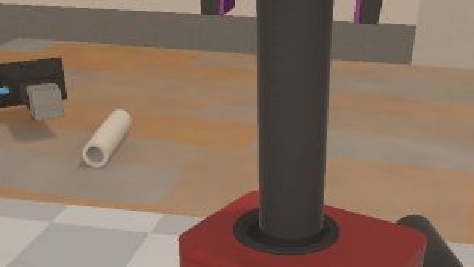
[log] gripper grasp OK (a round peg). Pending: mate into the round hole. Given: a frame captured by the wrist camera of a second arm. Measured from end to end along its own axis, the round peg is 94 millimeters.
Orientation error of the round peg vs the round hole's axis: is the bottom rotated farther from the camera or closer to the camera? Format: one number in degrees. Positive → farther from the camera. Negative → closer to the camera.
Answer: +2
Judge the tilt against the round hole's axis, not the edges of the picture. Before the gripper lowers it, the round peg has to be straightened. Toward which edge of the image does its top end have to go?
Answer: Right
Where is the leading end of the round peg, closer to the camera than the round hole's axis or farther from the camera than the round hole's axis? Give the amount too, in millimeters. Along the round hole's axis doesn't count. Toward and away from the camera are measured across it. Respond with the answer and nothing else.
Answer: Farther, 0.9 mm
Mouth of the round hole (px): [286, 227]
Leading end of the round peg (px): [290, 223]
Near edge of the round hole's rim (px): [285, 245]
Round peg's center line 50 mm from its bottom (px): [293, 78]
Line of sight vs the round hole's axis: 64 deg
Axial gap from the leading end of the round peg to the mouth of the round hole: 1.0 mm
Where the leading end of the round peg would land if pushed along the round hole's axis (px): [290, 226]
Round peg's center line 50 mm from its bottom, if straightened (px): [298, 76]
